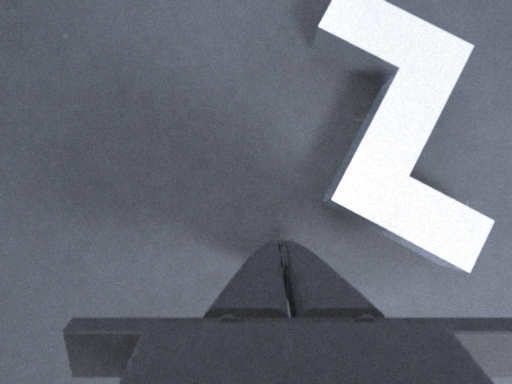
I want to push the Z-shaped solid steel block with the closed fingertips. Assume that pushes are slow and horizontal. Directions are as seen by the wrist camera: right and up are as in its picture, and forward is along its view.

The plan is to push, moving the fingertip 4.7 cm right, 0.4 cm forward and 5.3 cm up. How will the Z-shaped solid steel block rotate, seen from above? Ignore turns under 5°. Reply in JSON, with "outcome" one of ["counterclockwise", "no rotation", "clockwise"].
{"outcome": "no rotation"}
